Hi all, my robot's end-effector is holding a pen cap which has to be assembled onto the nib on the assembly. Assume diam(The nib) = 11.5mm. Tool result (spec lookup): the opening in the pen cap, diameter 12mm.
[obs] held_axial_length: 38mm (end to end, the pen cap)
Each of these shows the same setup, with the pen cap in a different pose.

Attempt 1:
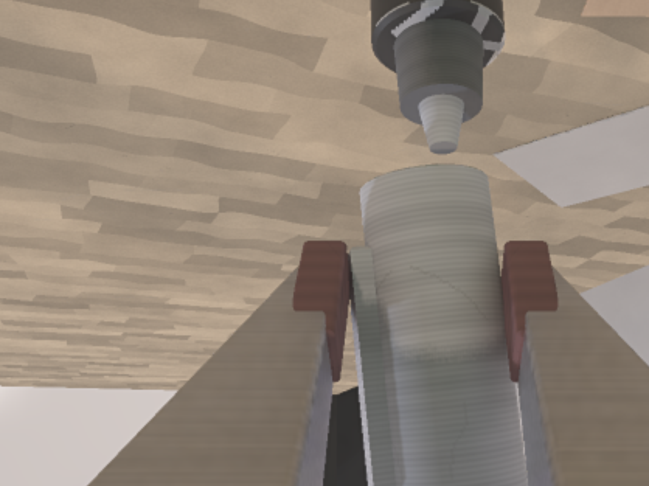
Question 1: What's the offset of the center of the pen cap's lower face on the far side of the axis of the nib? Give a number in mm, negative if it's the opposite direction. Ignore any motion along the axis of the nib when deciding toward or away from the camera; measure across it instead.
+1.8
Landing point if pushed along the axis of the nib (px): (422, 155)
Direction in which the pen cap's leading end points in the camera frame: [-0.11, -0.98, 0.15]
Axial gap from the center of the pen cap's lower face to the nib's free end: 3.9 mm

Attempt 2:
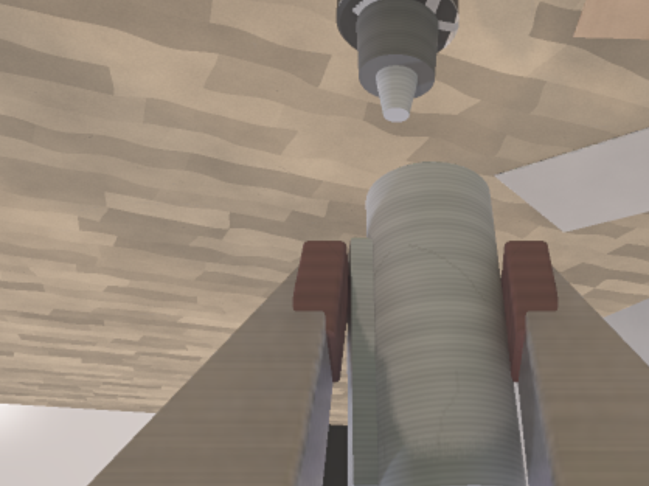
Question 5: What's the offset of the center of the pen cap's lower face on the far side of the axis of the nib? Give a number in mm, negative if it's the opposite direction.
+0.8
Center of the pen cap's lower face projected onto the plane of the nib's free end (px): (428, 118)
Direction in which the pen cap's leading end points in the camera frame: [-0.06, -0.88, 0.48]
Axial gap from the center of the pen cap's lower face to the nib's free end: 12.0 mm

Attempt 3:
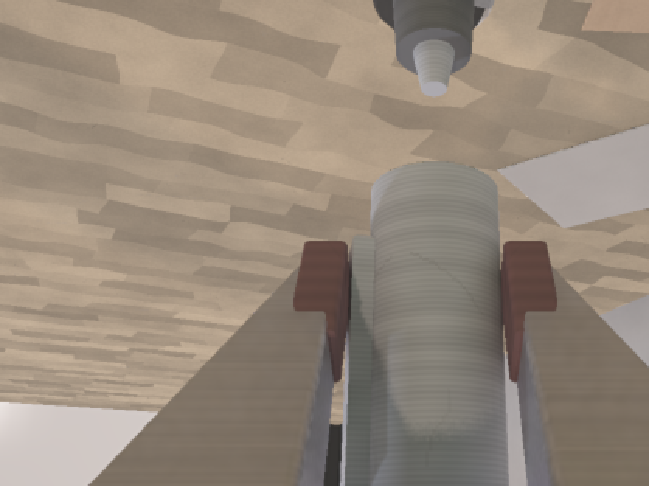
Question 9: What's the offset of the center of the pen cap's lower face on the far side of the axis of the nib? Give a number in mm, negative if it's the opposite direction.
0.0
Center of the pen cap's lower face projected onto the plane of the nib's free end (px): (434, 89)
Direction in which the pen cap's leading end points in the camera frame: [0.00, -0.94, 0.34]
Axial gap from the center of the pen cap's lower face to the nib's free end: 15.2 mm

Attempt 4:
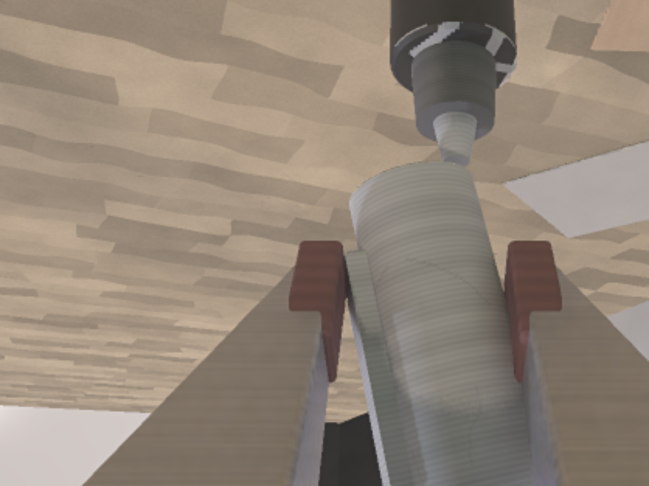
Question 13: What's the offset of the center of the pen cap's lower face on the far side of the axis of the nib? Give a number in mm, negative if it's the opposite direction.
-0.5
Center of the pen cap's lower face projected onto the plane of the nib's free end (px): (411, 161)
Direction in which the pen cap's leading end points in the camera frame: [-0.22, -0.93, 0.30]
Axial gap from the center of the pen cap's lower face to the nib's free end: 4.3 mm

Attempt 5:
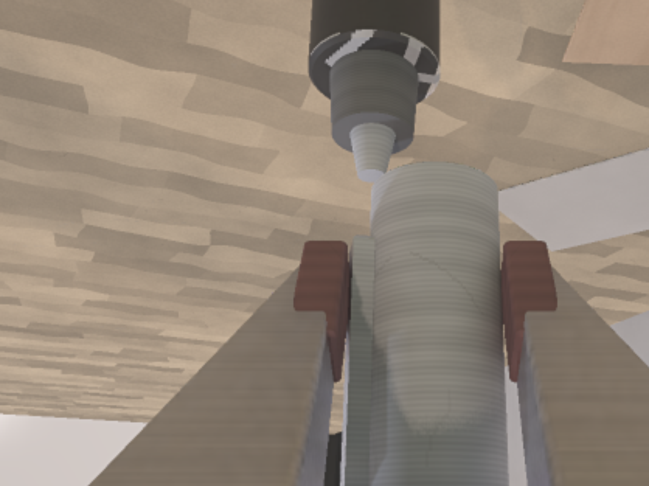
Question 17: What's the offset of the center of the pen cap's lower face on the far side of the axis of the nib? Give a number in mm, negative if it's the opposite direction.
+2.4
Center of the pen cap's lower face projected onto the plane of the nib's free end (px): (434, 186)
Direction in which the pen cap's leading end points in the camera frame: [0.00, -0.94, 0.34]
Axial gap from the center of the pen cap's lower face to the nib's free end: 0.7 mm

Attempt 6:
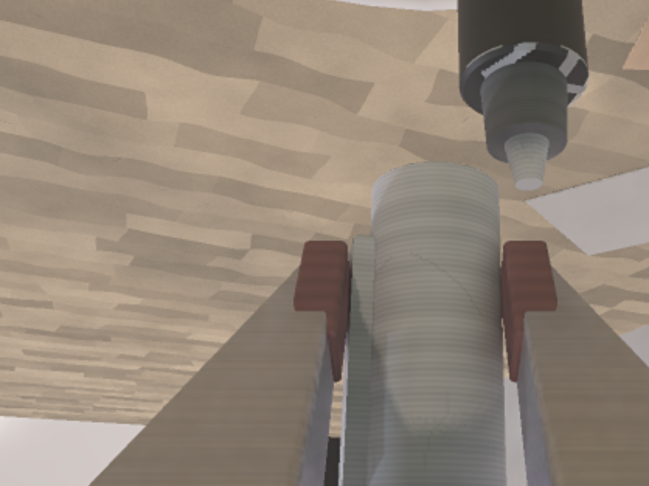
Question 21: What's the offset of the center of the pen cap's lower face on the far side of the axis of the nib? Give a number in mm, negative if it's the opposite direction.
-1.1
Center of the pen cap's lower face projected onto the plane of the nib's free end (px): (435, 184)
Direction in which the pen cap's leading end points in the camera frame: [0.01, -0.95, 0.32]
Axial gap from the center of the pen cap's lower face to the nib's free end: 1.0 mm

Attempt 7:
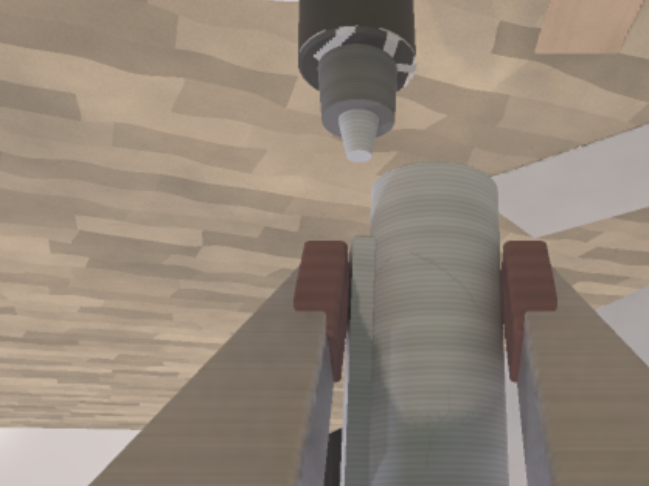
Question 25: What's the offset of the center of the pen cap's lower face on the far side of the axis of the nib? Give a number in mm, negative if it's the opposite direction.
-6.2
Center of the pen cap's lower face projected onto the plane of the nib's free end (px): (431, 130)
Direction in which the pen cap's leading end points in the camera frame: [0.00, -0.94, 0.34]
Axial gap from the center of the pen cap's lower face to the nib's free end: 8.9 mm
